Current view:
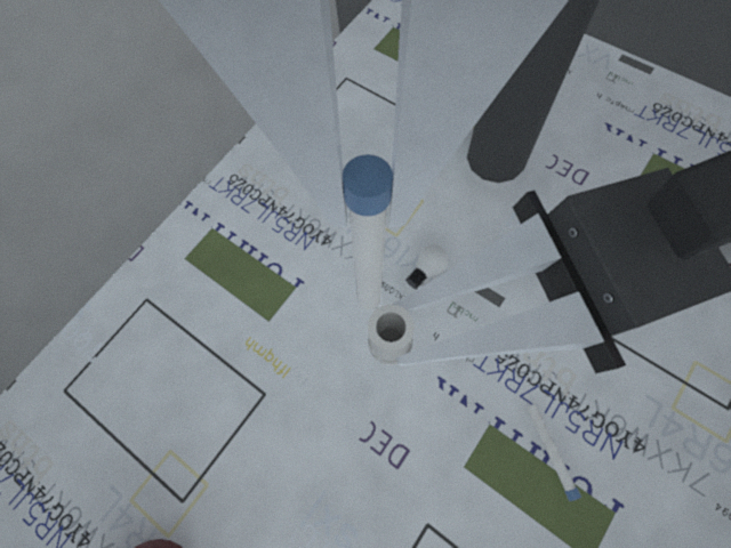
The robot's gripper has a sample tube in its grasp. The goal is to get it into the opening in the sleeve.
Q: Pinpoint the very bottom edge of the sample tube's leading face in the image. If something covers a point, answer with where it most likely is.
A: (369,309)
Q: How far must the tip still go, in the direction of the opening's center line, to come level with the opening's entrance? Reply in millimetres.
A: Hard to tell from nearly end-on: roughly 0 to 14 mm. A look from the side would settle it.
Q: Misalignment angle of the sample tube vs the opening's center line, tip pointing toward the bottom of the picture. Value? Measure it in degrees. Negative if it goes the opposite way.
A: 5.4
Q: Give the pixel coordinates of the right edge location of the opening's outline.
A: (406,327)
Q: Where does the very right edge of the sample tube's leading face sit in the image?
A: (379,299)
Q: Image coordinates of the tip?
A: (368,299)
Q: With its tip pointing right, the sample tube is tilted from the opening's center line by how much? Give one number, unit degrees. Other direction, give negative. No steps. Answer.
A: -1.9
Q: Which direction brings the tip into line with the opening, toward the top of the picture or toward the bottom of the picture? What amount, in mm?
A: Down, 9.7 mm
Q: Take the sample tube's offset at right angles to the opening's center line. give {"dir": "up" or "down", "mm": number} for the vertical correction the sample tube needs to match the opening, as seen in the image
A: {"dir": "down", "mm": 9.7}
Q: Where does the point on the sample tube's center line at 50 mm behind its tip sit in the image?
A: (368,243)
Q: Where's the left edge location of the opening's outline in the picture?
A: (375,327)
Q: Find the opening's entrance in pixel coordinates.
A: (390,327)
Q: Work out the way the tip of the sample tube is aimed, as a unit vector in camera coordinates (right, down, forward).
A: [0.01, 0.39, 0.92]
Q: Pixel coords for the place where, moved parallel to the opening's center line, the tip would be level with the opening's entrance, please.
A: (369,303)
